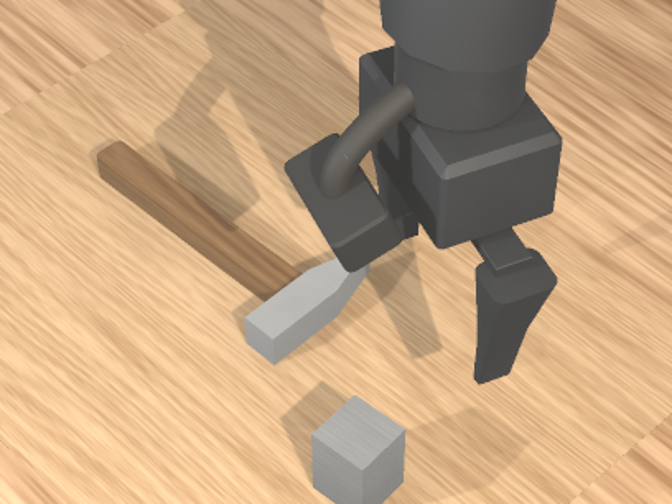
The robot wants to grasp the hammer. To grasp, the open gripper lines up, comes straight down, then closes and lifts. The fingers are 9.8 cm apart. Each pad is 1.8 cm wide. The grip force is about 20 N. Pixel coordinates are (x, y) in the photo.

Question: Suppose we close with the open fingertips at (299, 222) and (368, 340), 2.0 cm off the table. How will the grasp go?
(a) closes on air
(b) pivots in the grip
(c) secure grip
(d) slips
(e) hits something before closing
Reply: c
